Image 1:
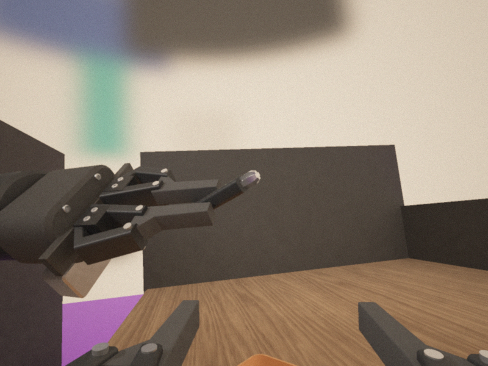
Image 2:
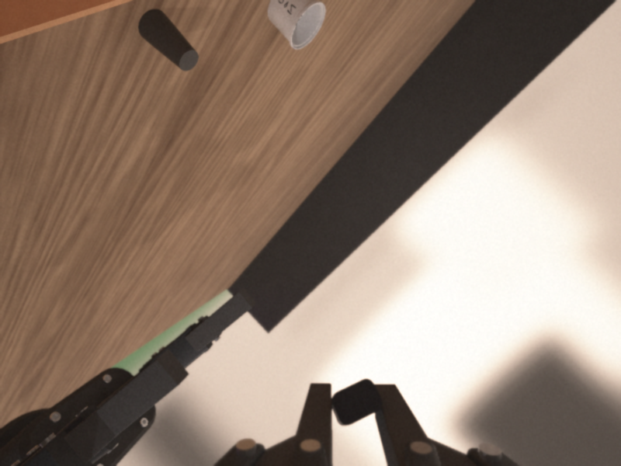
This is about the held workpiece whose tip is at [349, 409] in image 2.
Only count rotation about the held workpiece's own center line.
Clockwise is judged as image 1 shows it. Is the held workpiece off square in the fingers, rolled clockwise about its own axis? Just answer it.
Yes
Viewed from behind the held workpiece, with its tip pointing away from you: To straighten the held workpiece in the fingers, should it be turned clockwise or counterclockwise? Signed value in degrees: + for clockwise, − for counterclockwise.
24.0
